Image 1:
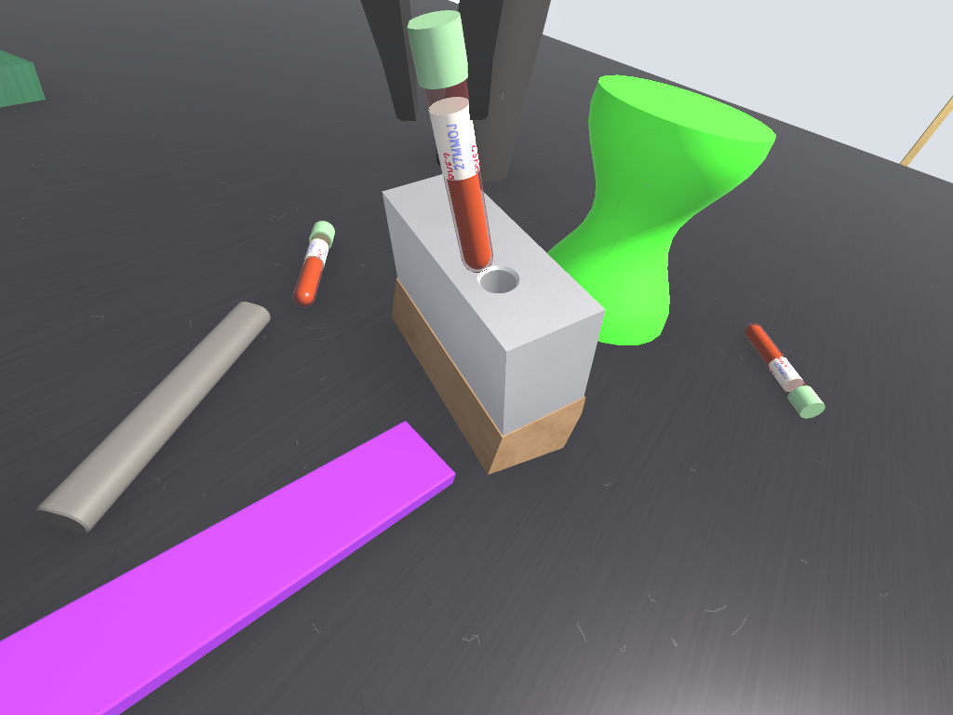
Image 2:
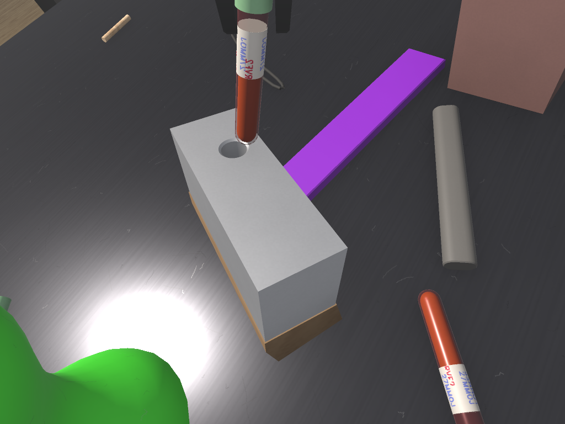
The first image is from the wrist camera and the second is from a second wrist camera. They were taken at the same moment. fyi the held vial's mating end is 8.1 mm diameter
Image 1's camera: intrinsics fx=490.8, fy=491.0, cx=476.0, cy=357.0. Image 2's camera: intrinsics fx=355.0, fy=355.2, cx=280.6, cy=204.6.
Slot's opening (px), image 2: [233, 147]
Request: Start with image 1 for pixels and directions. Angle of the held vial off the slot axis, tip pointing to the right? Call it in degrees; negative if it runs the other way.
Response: +8
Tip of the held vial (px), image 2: [246, 141]
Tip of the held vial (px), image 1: [479, 269]
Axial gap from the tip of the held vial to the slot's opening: 3 mm
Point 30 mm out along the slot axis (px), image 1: [500, 170]
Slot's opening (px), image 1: [498, 279]
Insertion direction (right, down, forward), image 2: [0.02, 0.65, 0.76]
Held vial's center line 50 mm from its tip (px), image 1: [438, 51]
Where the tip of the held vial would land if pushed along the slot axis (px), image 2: [246, 148]
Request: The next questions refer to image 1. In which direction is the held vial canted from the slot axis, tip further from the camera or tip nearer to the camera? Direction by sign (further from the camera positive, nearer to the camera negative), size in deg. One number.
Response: -1
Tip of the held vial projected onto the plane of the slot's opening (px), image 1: [479, 278]
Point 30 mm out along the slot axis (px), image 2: [221, 70]
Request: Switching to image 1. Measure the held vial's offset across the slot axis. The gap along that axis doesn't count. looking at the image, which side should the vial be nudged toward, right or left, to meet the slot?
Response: right
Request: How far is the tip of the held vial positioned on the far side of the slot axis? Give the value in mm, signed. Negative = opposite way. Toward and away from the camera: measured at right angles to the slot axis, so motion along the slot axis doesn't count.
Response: 0
